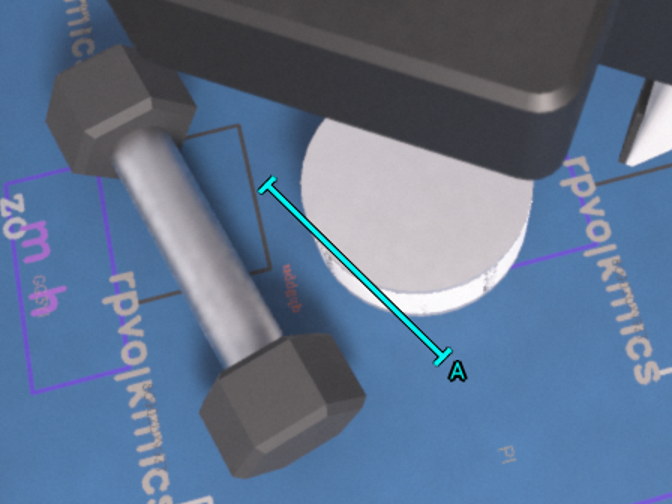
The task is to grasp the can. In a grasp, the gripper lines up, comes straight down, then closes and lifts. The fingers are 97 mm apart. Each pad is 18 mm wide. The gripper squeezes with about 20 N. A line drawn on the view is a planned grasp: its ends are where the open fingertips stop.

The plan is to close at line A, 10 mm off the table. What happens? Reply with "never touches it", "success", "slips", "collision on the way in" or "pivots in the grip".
slips
